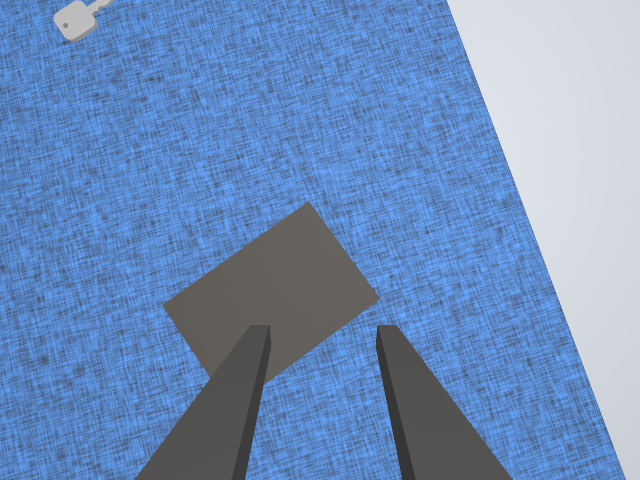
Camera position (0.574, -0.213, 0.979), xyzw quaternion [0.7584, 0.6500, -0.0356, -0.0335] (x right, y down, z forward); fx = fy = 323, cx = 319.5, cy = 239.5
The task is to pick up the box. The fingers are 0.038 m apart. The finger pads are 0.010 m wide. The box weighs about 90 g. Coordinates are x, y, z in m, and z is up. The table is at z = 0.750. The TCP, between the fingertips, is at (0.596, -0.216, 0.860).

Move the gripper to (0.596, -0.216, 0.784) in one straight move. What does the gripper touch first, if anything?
The box
